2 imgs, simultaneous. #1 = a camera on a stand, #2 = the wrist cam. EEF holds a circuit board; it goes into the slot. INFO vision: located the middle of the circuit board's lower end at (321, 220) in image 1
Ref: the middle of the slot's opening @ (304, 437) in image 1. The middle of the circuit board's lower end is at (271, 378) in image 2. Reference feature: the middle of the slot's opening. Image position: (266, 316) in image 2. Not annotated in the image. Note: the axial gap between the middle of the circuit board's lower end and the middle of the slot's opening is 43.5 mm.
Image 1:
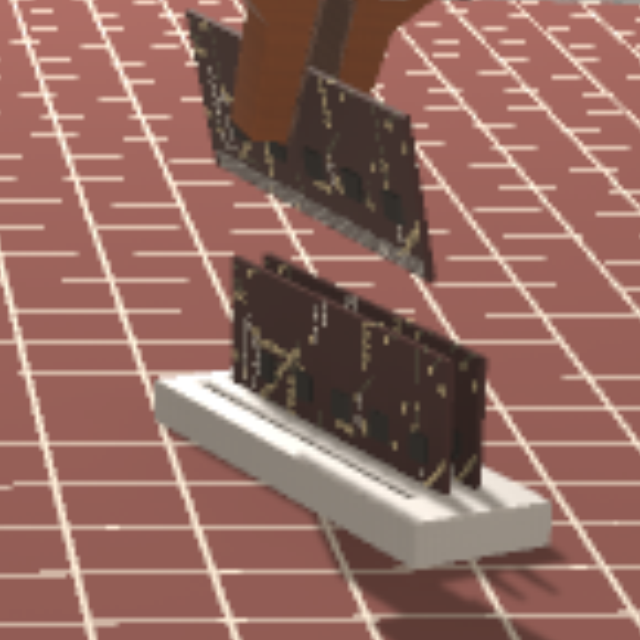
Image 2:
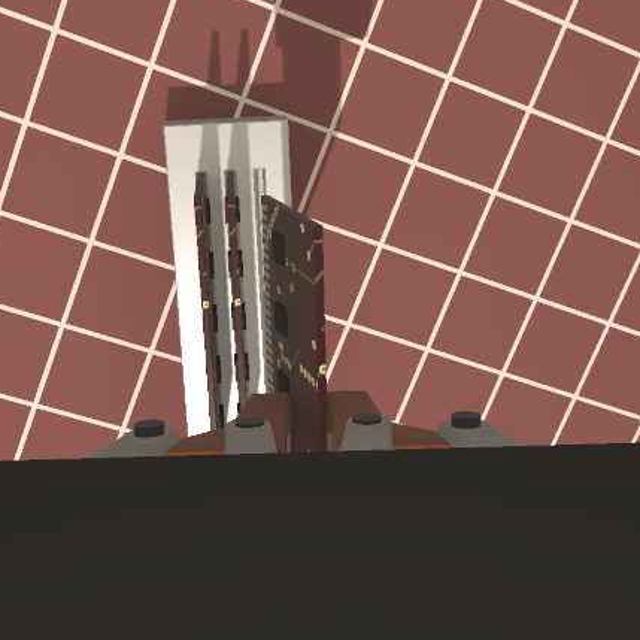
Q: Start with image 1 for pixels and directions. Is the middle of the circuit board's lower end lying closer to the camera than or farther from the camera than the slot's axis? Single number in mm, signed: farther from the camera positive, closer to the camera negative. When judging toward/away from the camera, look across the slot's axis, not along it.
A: -2.3

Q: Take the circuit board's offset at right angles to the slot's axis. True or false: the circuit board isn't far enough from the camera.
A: True

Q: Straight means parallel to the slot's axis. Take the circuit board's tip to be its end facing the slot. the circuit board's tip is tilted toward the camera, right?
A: no

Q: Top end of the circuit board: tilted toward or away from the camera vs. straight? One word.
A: toward

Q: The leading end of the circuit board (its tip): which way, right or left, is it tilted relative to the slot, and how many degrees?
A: Right, 10.9°

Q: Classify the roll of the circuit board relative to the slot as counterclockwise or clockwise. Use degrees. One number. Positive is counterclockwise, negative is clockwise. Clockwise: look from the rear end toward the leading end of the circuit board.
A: -1.2

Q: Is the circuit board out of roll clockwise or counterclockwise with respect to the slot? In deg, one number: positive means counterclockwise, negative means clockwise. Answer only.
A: -1.2
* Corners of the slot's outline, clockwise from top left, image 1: (202, 384), (211, 383), (415, 494), (406, 496)
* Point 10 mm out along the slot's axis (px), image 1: (305, 388)
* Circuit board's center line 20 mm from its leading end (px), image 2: (302, 418)
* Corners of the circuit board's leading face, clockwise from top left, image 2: (261, 204), (268, 203), (280, 539), (273, 541)
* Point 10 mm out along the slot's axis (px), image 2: (268, 331)
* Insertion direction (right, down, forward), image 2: [-0.13, -0.22, 0.97]
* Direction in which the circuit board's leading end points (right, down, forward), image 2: [-0.37, -0.16, 0.92]
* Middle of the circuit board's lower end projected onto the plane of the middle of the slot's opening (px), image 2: (263, 305)
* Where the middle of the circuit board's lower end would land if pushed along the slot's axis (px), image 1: (316, 441)
